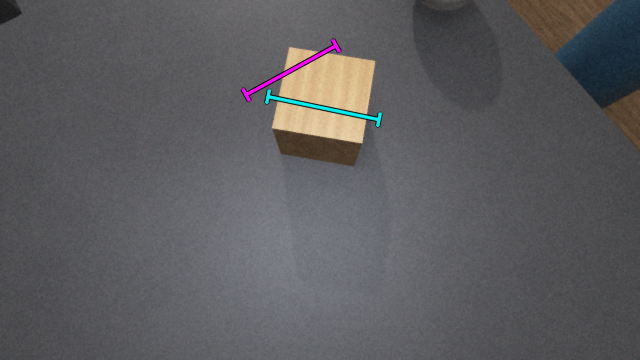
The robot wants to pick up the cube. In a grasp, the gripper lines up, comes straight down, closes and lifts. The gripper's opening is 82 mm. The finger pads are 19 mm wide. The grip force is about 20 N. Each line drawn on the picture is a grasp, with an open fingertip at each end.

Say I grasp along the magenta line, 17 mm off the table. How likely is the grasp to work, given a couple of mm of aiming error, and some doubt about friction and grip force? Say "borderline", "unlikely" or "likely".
unlikely
